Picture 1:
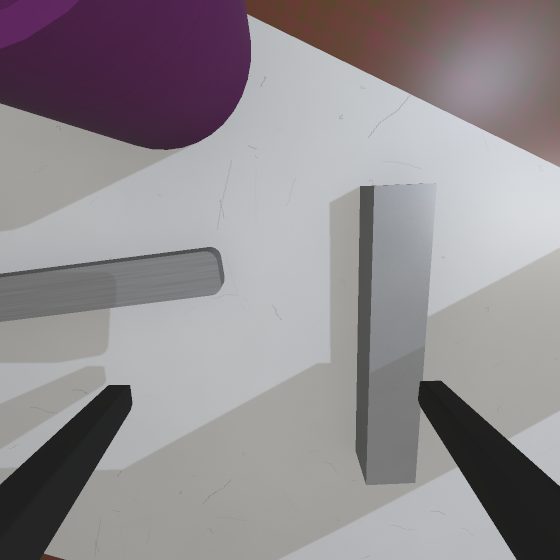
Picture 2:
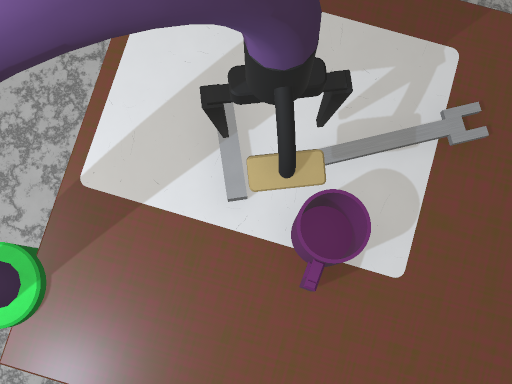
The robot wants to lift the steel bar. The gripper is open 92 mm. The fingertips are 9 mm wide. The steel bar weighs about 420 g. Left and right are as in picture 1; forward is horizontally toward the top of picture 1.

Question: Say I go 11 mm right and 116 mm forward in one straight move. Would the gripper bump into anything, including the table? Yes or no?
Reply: Yes
